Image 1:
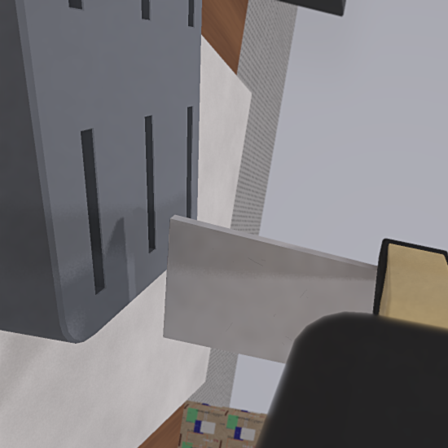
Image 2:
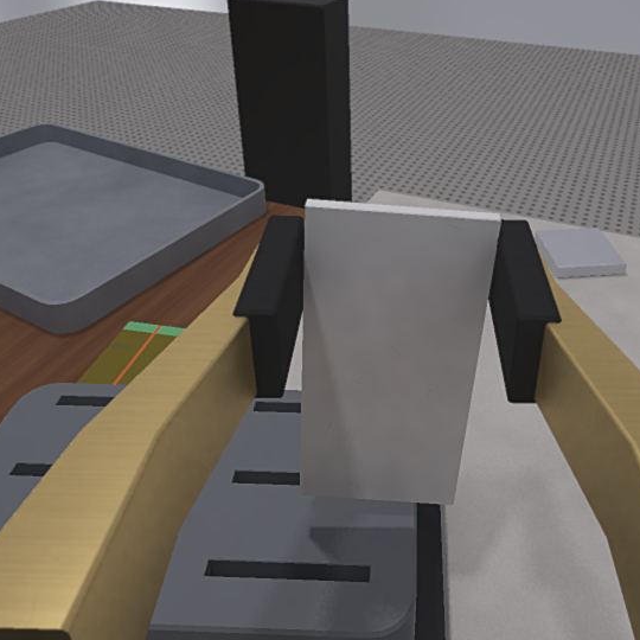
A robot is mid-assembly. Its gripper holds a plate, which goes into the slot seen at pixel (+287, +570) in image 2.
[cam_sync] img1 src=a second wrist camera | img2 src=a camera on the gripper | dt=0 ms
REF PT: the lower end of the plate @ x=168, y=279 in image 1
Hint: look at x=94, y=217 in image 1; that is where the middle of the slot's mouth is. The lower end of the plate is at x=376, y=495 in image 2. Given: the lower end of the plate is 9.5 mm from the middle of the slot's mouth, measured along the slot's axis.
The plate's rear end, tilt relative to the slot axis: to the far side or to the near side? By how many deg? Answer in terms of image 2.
far side, 1°

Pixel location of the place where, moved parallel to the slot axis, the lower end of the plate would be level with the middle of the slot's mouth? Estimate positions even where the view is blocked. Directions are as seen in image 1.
x=130, y=272

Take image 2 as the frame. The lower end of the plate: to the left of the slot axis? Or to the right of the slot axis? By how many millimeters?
right, 20.6 mm

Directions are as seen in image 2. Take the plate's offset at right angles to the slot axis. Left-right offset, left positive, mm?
-20.6 mm

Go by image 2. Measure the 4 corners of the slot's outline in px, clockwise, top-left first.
x=208, y=559, x=370, y=565, x=369, y=581, x=204, y=575

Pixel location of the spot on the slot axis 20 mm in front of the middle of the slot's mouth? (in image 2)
x=281, y=509

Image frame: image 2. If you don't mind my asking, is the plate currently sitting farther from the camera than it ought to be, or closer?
farther

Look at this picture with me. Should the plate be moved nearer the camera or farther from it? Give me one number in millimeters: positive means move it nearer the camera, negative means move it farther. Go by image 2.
+9.5 mm

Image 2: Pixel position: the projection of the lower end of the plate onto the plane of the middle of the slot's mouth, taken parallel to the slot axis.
x=376, y=522

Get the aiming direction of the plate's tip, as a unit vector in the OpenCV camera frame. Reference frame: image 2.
[-0.08, 0.89, 0.44]

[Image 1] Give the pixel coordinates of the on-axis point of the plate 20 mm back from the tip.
x=246, y=297

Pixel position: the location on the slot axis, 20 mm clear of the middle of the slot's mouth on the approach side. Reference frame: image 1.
x=190, y=237

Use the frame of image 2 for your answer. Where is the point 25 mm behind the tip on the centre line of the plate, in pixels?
x=384, y=413

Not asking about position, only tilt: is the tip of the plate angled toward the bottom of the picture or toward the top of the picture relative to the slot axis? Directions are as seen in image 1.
up

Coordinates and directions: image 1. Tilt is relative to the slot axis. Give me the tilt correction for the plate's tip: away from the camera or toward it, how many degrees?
Away from the camera, 3°

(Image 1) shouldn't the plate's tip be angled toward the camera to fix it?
no
